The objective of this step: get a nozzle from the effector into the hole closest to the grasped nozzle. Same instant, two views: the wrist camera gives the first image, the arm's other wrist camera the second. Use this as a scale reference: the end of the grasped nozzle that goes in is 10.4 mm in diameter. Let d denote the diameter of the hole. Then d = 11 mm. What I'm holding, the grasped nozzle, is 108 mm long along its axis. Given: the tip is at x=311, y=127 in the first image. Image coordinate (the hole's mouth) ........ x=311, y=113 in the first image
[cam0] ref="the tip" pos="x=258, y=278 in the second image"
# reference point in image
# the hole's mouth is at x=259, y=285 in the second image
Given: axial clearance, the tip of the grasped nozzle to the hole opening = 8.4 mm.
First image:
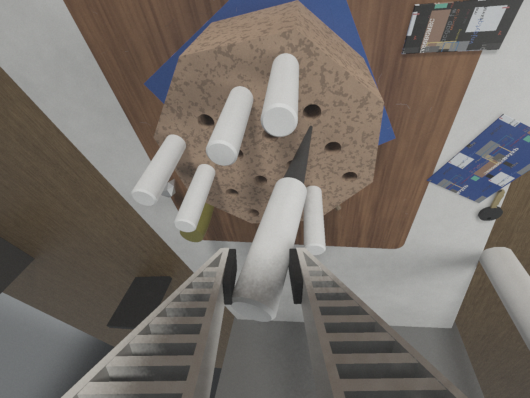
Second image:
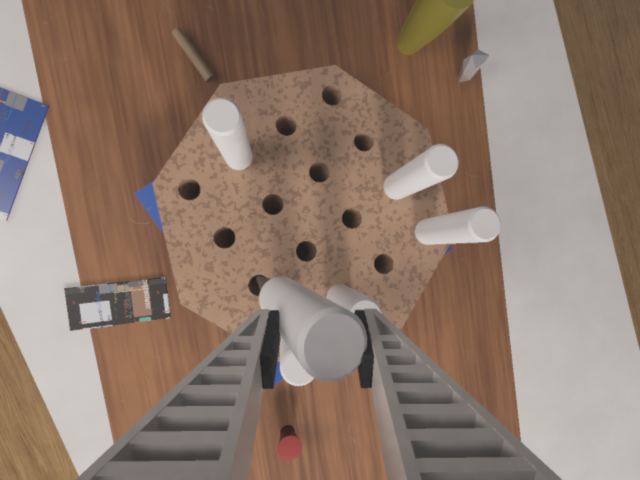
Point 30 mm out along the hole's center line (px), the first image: x=313, y=142
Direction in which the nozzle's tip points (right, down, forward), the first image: [0.29, -0.69, 0.67]
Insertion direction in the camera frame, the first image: [0.10, -0.74, 0.66]
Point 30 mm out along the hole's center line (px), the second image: x=255, y=292
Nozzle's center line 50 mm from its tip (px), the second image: x=277, y=294
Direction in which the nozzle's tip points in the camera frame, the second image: [-0.31, -0.01, 0.95]
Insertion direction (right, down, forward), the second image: [-0.12, 0.03, 0.99]
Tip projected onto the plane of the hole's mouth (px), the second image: x=259, y=276
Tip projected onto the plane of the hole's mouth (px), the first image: x=310, y=119
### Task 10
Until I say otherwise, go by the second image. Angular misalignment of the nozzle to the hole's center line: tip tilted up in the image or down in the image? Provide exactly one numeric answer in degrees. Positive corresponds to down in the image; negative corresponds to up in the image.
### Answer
-2
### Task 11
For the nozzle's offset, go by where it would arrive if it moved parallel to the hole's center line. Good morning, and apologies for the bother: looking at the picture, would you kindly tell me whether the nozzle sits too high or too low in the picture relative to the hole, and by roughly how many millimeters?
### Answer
Too high, by 4.3 mm
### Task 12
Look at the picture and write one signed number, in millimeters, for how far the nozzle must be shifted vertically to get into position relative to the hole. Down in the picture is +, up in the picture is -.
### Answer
+4.3 mm
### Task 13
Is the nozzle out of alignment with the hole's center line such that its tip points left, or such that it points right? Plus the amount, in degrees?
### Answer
Left, 11 degrees
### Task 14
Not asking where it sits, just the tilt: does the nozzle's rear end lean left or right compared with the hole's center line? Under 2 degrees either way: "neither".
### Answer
Right
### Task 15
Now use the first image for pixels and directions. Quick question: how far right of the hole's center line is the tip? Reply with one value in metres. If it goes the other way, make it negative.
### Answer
-0.0009
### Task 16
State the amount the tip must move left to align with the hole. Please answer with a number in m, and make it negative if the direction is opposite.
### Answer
-0.0009
